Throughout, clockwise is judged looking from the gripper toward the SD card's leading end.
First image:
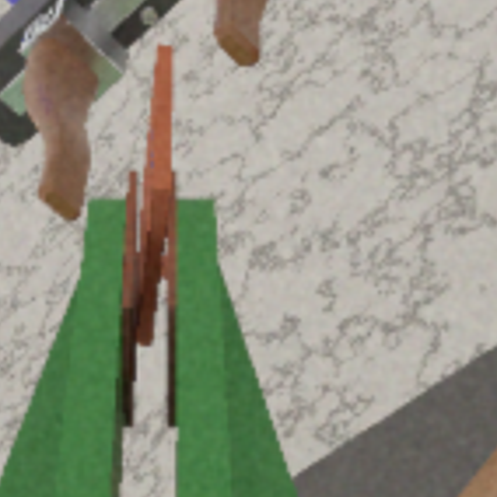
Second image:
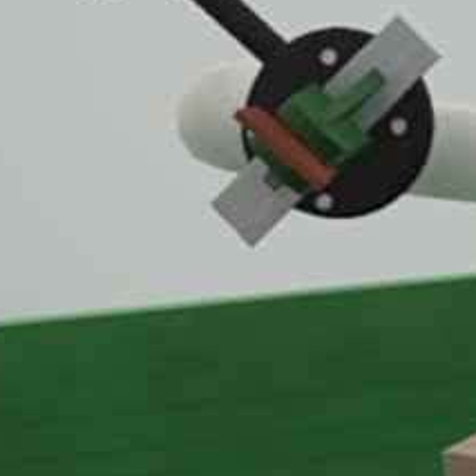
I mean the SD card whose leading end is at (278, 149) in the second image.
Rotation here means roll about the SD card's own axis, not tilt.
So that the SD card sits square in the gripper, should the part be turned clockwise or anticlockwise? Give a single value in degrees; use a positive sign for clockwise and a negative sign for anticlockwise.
-5
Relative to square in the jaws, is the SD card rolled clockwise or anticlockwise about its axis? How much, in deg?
5° clockwise
